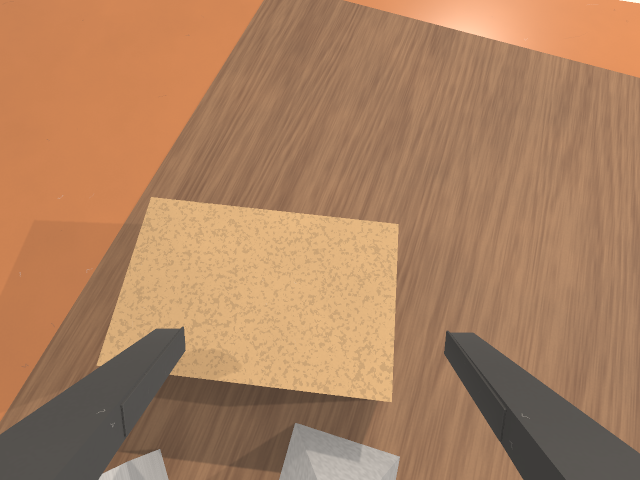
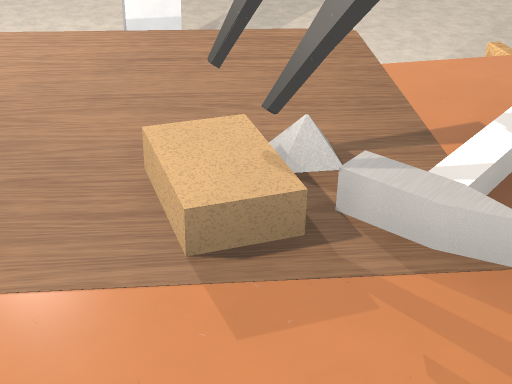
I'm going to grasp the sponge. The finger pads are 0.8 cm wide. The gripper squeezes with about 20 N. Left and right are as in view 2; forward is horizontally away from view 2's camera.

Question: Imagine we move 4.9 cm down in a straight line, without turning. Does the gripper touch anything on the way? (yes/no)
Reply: yes
